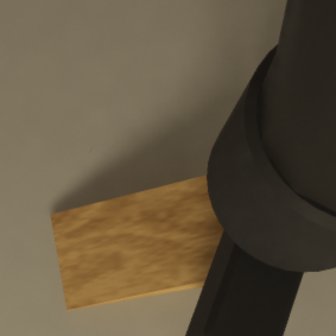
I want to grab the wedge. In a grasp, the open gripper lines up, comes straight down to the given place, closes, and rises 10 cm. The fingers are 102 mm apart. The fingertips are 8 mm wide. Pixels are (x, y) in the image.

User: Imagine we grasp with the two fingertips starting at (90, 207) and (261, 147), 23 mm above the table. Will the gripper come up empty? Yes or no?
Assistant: Yes
